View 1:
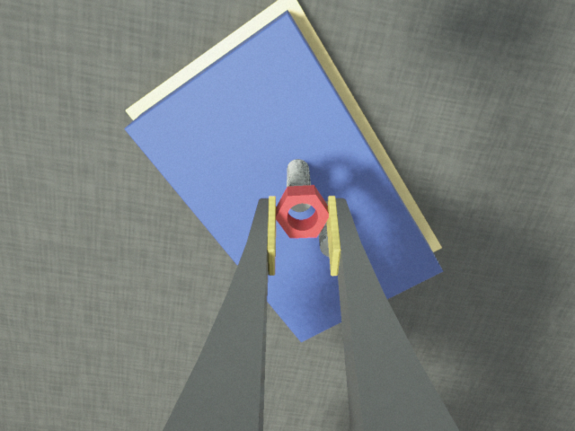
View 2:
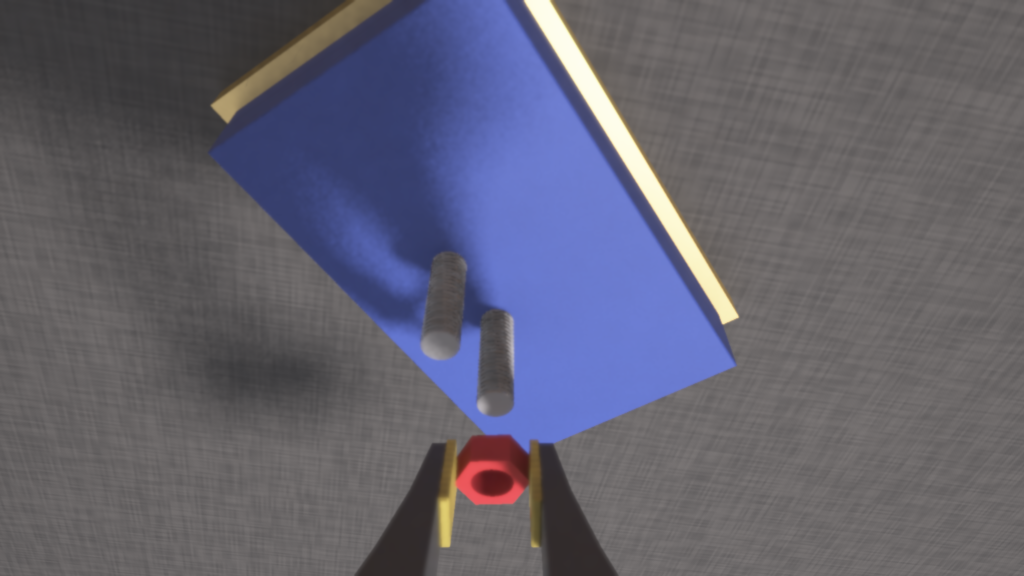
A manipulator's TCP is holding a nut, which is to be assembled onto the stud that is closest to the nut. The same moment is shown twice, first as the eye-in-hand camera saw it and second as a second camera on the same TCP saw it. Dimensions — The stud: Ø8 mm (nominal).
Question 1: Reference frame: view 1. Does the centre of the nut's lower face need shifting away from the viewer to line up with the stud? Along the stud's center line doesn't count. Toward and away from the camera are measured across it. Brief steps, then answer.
View 1: leading end at [301, 206], stud at [299, 201]
View 2: leading end at [493, 455], stud at [495, 404]
Let g be the gap along the axis, d the offset away from view 1's camera, and s the offset to the right in view 1
s ≈ 0.5 mm
In view 1 it looks 1.4 mm out along the axis: 0.42 g + 0.91 d = 1.4
In view 2 it looks 10.0 mm out along the axis: 0.72 g - 0.69 d + 0.06 s = 10.0
Solving: g = 10.6 mm, d = -3.4 mm
Final answer: yes

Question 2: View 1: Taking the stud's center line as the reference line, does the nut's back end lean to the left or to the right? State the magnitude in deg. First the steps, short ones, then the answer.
Leading end at [301, 206]
10 mm back along its center line: [302, 222]
If it were straight, that would be at [302, 222]
The difference has a component of 0.4 px to the right
At about 3.81 px/mm, that's 0.4 / 3.81 = 0.1 mm
Its back end leans asin(0.1 / 10) = 1° that way, so its leading end points to the left
Final answer: 1° right
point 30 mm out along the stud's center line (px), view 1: [302, 252]
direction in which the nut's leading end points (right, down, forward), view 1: [-0.01, -0.45, 0.89]
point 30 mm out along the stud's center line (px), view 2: [492, 529]
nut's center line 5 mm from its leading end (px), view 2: [492, 475]
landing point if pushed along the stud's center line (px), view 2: [494, 416]
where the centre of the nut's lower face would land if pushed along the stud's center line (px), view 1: [300, 191]
